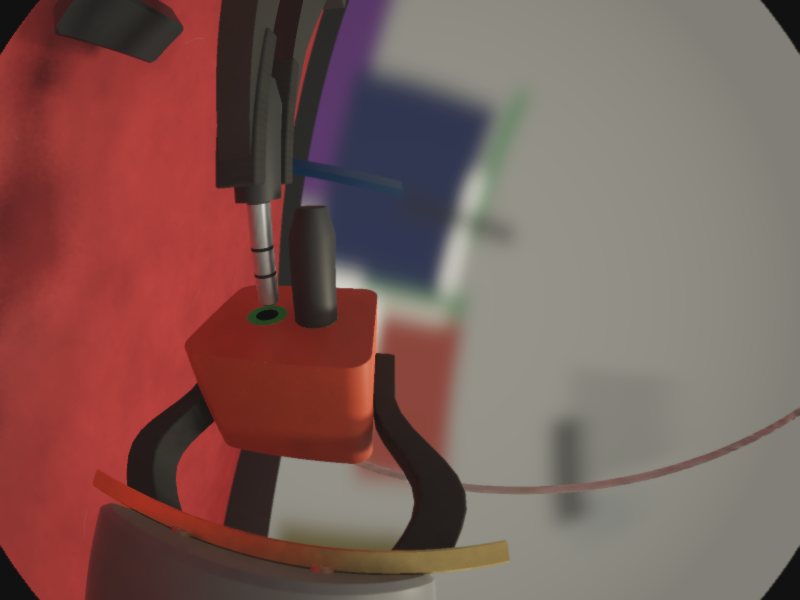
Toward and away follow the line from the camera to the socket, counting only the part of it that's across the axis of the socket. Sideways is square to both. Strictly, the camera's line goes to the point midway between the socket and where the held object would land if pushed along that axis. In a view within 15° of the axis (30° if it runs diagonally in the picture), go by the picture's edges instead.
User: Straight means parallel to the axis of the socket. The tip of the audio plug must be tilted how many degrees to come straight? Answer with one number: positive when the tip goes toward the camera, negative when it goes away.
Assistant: +3°

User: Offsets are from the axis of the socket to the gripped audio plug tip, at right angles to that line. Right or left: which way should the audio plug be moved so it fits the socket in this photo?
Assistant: left
